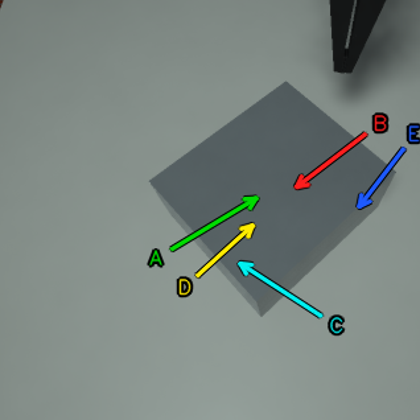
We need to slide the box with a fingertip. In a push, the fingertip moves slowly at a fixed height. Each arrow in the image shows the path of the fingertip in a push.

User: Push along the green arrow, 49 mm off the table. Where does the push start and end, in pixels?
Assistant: From [172, 249] to [256, 198]

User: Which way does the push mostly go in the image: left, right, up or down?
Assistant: right

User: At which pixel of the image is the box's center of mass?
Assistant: [274, 195]

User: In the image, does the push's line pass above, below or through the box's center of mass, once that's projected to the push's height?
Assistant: Through it

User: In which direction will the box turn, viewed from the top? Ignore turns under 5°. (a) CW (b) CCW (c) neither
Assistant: c
